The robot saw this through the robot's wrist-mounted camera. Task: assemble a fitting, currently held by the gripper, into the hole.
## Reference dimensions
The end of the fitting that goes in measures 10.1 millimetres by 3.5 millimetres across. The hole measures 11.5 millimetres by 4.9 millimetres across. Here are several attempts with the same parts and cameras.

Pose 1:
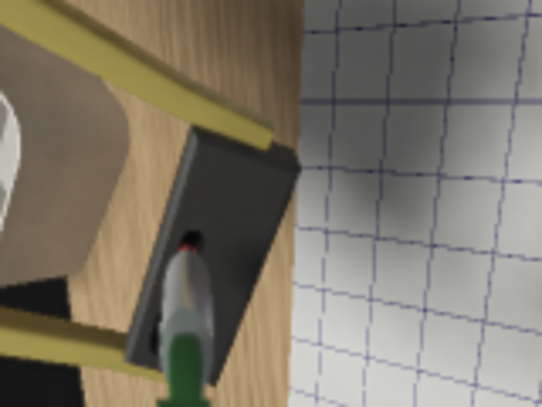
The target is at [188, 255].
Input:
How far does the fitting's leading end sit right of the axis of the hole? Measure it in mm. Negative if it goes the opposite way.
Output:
0

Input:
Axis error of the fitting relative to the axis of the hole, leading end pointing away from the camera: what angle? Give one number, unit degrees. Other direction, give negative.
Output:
0

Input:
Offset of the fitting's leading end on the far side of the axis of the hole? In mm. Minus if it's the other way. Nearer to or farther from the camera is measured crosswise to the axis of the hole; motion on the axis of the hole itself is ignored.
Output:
0

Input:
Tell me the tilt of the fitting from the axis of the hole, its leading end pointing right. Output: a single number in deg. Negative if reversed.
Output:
0
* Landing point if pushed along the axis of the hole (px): [188, 256]
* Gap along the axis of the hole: 6 mm

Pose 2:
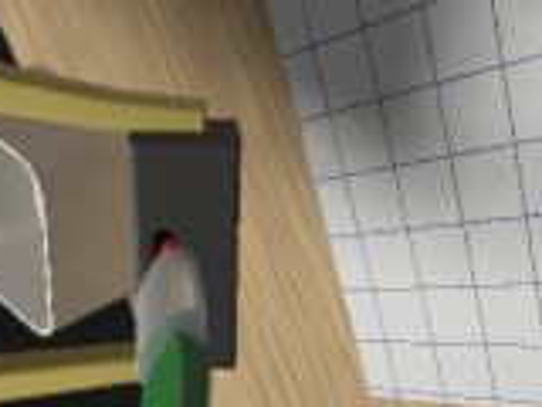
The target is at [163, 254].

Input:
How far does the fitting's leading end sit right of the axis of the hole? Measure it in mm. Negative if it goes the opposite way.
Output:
0

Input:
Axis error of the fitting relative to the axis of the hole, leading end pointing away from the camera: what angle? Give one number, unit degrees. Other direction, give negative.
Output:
-1

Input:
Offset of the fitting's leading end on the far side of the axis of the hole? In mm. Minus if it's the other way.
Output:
-3

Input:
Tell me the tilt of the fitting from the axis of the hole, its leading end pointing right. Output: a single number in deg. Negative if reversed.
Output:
-3
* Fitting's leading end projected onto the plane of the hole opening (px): [165, 241]
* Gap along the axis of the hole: 10 mm

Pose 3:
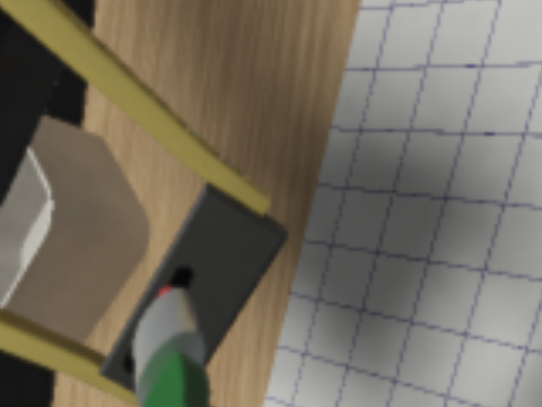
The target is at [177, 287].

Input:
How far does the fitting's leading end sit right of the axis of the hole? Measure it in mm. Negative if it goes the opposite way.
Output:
-1

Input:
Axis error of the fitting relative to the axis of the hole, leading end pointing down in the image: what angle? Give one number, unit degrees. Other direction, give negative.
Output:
-4

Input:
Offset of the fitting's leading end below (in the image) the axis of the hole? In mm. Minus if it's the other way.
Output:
-1

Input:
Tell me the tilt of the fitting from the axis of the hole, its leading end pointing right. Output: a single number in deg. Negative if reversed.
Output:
-9
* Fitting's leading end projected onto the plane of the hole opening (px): [171, 282]

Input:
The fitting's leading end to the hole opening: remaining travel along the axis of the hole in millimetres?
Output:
Hard to tell from nearly end-on: probably 11 to 31 mm. A side view would help.

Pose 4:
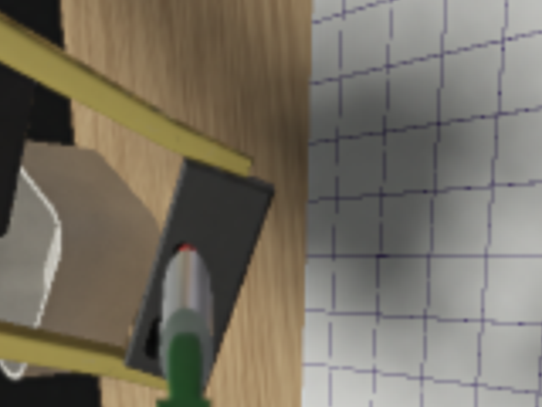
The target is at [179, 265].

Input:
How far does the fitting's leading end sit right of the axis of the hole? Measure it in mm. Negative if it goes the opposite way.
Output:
4

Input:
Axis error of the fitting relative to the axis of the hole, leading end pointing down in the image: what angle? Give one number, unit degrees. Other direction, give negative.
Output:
-11

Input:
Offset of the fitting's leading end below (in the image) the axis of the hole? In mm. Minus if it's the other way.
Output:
-6

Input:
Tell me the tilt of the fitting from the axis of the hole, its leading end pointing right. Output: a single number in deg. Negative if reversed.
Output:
-3
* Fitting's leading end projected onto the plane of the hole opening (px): [196, 240]

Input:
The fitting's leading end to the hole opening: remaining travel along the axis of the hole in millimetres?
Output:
Hard to tell from nearly end-on: probably 17 to 37 mm. A side view would help.

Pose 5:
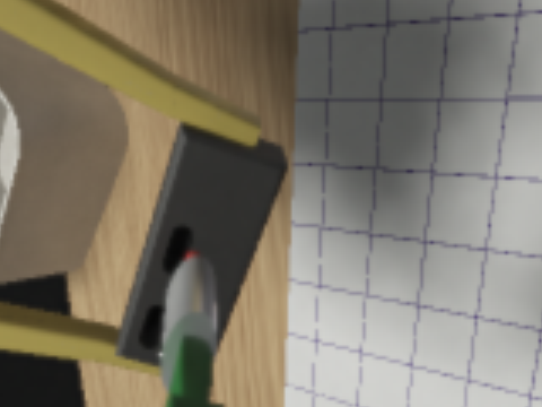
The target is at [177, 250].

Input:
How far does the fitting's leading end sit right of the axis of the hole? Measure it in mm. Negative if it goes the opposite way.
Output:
3

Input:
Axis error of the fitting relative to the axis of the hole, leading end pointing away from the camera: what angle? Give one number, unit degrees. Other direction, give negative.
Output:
1

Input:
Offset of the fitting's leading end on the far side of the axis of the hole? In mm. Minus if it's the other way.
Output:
1

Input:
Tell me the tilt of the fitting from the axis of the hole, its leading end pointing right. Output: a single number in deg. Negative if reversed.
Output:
0
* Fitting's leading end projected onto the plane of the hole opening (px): [190, 255]
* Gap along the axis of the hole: 10 mm
